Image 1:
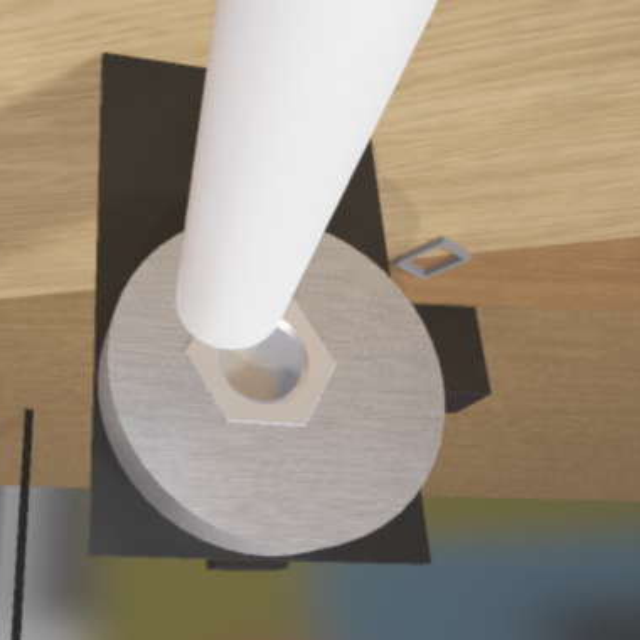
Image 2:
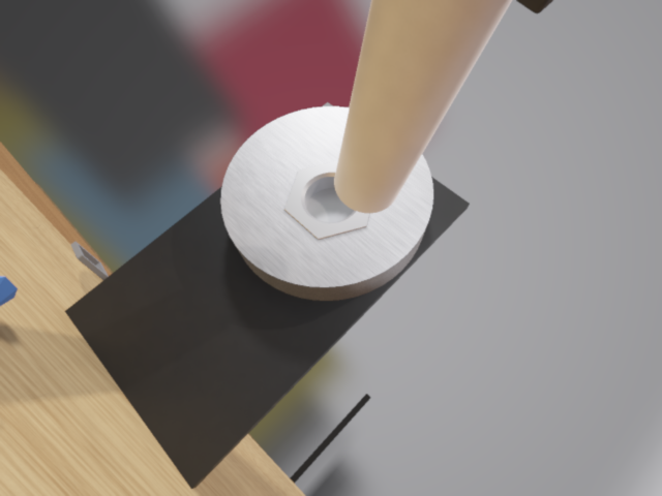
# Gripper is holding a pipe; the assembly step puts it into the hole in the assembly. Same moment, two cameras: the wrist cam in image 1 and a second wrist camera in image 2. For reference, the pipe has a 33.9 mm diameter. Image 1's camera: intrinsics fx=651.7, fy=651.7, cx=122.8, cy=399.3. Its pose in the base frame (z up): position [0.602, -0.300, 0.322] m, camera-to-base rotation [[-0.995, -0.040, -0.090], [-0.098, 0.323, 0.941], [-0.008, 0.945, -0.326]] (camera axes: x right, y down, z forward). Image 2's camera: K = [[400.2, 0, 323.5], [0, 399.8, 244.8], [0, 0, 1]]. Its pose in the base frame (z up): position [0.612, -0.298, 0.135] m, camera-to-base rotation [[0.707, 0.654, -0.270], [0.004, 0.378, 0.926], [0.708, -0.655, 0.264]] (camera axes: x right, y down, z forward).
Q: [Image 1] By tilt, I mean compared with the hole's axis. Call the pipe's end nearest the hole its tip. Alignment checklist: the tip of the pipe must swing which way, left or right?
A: left
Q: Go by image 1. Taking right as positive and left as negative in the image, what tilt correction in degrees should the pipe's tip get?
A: -11°
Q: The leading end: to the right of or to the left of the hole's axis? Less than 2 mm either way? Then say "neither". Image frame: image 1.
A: Left
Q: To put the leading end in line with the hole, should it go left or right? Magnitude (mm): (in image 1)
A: Right, 28.0 mm
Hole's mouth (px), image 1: (262, 357)
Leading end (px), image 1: (229, 299)
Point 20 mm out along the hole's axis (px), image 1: (283, 335)
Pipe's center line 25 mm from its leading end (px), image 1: (242, 257)
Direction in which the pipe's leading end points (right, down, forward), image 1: [0.01, 0.33, 0.95]
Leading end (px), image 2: (366, 182)
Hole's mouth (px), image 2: (330, 196)
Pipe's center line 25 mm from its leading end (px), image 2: (376, 157)
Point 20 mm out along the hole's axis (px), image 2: (329, 178)
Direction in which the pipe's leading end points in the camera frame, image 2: [-0.07, 0.31, 0.95]
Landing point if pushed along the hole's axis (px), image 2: (364, 223)
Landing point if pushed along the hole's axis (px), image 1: (191, 353)
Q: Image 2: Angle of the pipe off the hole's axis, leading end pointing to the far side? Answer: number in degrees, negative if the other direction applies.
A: 7
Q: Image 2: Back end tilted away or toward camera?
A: toward
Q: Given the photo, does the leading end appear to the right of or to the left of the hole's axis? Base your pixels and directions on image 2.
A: Right
